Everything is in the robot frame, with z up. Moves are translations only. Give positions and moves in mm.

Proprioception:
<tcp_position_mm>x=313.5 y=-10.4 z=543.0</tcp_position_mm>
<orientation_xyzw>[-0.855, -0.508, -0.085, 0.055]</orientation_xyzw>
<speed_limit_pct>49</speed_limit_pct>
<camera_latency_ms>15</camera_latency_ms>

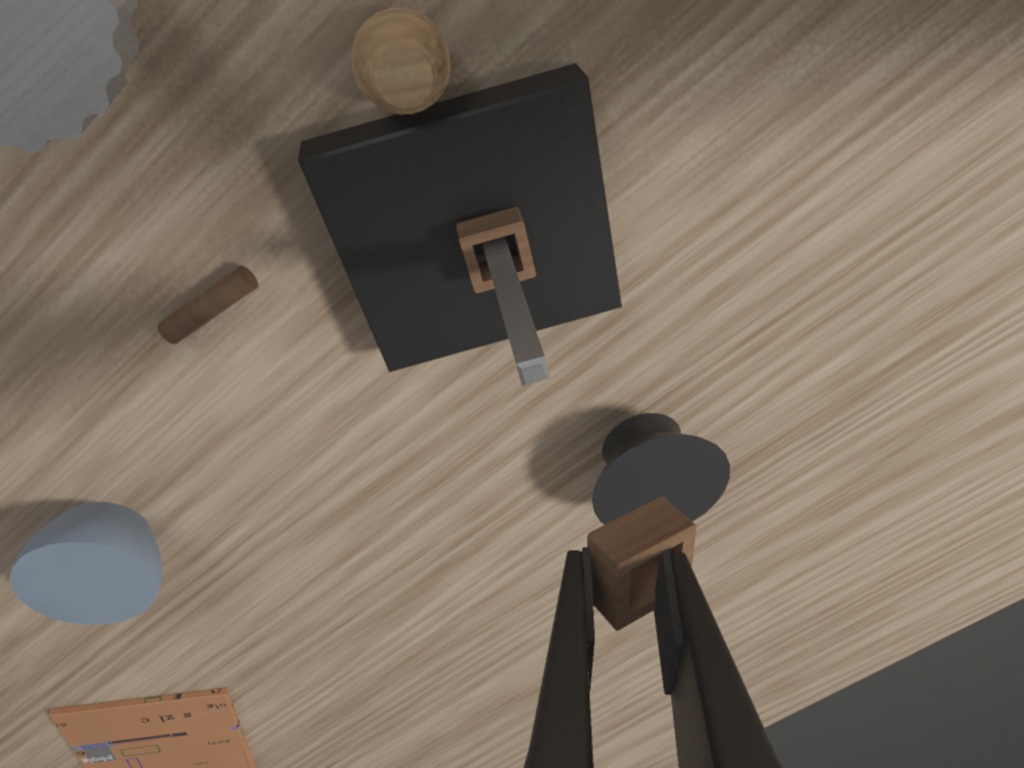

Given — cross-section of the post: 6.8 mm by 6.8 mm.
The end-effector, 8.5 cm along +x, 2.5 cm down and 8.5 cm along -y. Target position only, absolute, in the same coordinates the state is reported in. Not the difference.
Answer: x=398.5 y=-95.4 z=518.0

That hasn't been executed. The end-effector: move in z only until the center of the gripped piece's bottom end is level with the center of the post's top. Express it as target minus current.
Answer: x=0.0 y=0.0 z=-40.2
